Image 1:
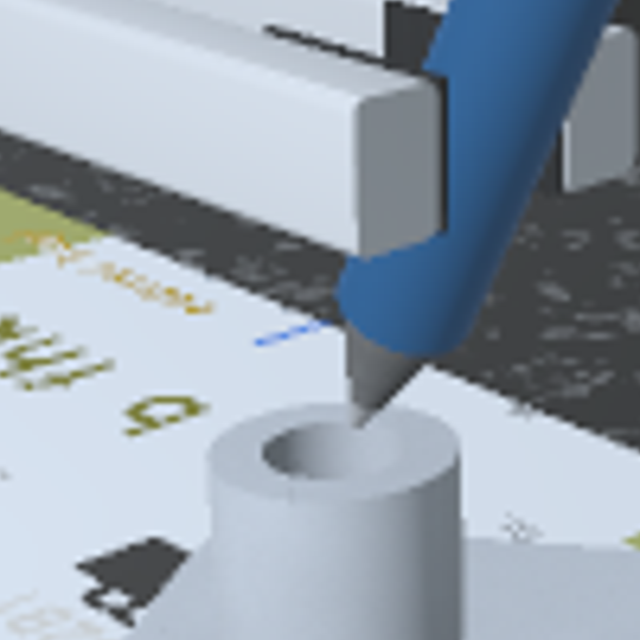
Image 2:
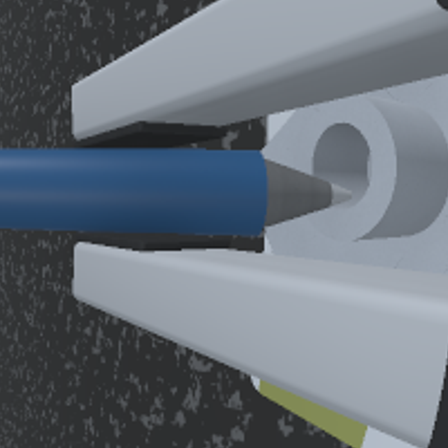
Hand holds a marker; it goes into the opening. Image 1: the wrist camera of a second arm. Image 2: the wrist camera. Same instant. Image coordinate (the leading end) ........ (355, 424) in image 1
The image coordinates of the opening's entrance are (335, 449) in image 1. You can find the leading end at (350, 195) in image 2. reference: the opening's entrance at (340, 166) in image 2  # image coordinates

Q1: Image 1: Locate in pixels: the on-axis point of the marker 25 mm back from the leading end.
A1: (412, 288)
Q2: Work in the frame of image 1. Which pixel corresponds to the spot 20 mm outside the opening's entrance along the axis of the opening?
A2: (327, 301)
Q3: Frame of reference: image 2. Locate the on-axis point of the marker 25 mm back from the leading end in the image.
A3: (243, 192)
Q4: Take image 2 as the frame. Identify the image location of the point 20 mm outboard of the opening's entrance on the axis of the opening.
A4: (280, 162)
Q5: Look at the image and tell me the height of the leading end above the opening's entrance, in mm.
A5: 0.6 mm
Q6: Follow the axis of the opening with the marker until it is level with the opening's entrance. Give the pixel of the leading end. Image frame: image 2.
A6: (351, 195)
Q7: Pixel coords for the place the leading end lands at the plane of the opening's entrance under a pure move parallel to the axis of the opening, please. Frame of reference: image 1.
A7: (355, 428)
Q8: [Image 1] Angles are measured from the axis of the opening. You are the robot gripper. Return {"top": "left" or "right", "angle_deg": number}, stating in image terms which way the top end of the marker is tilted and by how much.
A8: {"top": "right", "angle_deg": 17}
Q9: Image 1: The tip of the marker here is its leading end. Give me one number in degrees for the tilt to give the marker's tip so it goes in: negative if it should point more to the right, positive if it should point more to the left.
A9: -17°
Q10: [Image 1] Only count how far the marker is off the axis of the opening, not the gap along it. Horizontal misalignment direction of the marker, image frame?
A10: right
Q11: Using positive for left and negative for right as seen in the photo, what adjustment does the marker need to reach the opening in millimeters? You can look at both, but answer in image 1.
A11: +2.6 mm
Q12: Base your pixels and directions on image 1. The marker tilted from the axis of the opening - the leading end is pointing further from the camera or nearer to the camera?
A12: Further
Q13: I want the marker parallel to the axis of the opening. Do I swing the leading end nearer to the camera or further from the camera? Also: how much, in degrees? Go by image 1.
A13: Nearer, 23 degrees
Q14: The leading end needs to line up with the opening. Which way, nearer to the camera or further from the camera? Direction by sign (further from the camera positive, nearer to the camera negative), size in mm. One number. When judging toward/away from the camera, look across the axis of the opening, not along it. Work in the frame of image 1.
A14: -6.3
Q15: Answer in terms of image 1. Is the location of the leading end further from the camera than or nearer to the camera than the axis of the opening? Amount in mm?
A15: Further, 6.3 mm
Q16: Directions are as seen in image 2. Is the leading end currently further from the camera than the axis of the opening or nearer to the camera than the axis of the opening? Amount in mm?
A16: Nearer, 3.4 mm
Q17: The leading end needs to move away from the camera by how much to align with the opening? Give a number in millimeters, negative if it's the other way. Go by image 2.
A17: 3.4
